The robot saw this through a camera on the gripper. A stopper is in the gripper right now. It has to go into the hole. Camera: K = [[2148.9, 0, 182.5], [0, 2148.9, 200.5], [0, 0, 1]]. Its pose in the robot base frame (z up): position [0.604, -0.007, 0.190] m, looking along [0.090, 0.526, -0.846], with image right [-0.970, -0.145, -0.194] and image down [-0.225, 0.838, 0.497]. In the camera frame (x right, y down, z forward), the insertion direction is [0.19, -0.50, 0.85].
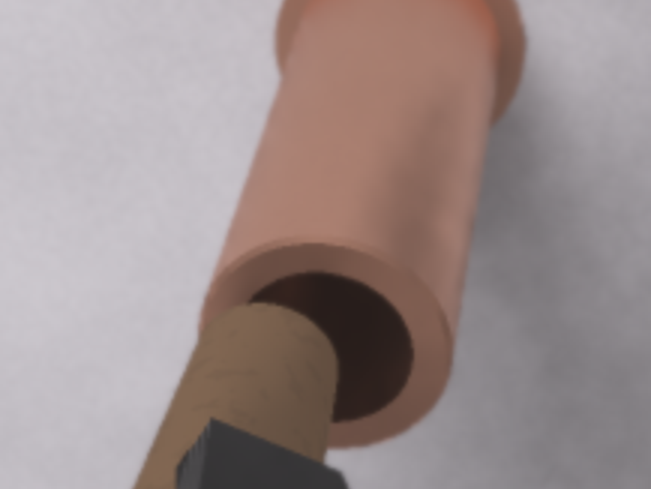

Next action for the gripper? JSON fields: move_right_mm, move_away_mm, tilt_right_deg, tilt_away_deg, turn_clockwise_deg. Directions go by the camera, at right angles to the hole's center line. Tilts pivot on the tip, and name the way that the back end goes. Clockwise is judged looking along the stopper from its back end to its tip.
{"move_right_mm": 3.3, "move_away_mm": 0.9, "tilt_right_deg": 0, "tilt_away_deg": 0, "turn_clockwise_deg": 0}
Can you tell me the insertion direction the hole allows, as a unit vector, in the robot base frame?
[0.00, 0.00, -1.00]
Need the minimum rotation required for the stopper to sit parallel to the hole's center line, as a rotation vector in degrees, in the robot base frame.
[0, 0, 0]
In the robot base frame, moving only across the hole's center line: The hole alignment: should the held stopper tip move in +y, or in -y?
+y
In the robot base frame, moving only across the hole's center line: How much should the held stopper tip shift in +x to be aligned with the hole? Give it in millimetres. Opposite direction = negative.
-3.3
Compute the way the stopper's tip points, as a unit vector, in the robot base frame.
[0.00, 0.00, -1.00]
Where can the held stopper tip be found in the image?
(266, 364)
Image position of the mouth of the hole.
(323, 348)
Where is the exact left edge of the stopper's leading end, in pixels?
(196, 345)
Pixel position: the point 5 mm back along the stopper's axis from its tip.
(253, 409)
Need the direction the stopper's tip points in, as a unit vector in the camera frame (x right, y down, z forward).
[0.19, -0.50, 0.85]
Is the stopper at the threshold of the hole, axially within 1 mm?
No
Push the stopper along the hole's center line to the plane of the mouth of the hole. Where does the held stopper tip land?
(277, 325)
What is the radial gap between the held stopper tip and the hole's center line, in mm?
3.4 mm
